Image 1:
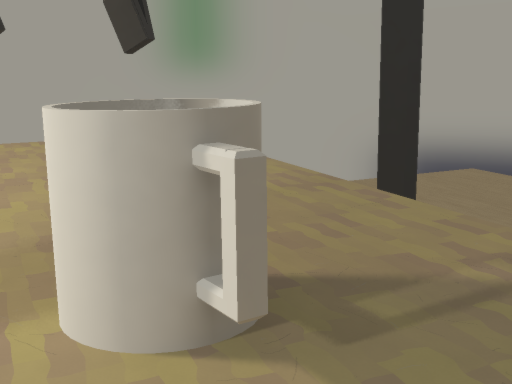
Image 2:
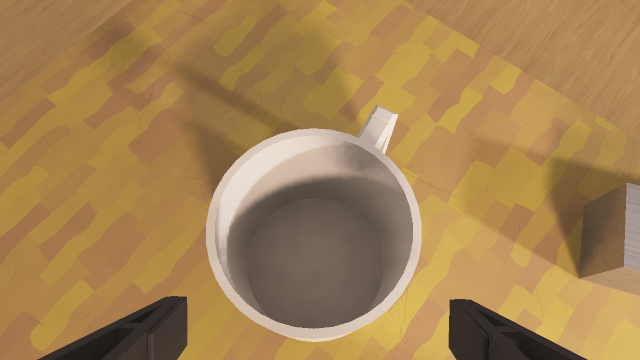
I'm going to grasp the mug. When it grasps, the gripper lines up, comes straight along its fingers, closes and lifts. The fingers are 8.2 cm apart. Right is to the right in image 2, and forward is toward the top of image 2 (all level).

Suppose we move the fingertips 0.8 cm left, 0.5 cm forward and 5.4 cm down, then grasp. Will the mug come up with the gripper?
No.
